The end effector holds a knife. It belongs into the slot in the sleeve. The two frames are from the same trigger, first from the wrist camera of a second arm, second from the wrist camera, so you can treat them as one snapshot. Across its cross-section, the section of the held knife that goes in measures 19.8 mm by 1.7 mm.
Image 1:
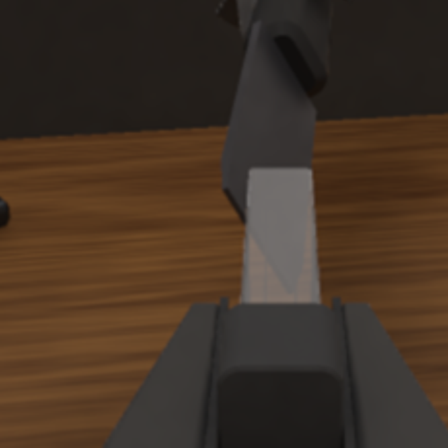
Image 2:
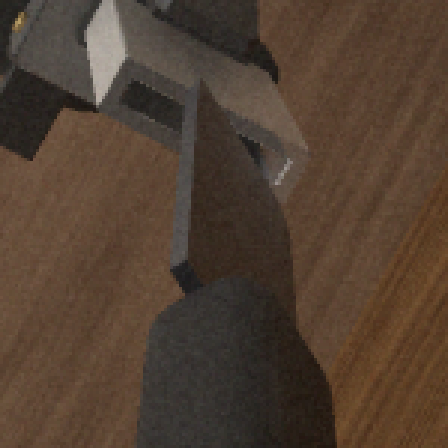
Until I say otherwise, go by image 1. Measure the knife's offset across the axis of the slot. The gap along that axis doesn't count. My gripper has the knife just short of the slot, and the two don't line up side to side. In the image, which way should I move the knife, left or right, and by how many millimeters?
Right, 2.9 mm
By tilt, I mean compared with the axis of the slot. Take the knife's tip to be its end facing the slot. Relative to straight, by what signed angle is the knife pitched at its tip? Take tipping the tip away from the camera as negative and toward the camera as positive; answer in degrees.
-6°
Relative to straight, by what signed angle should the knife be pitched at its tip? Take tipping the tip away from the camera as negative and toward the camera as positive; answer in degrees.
+6°
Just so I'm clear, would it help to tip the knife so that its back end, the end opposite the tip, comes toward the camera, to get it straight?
No
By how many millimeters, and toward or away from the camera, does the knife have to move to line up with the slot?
1.4 mm toward the camera.
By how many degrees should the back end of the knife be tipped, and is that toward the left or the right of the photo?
3°, toward the left.
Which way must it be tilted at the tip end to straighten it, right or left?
right
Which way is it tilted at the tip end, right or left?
left
